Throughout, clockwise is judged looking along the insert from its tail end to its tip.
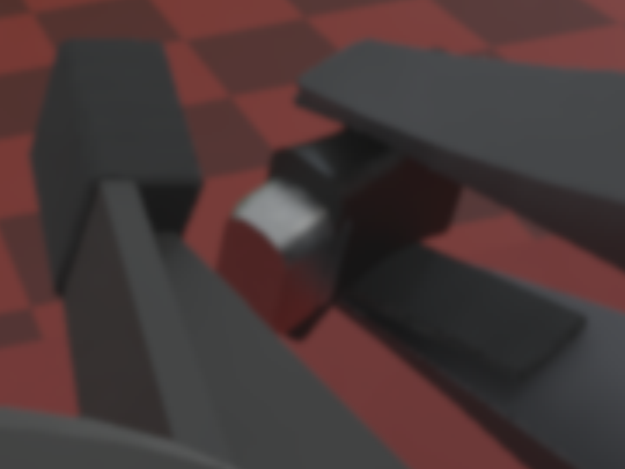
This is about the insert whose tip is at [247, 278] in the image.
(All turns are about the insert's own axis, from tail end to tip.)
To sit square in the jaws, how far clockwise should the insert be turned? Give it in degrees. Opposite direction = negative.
16
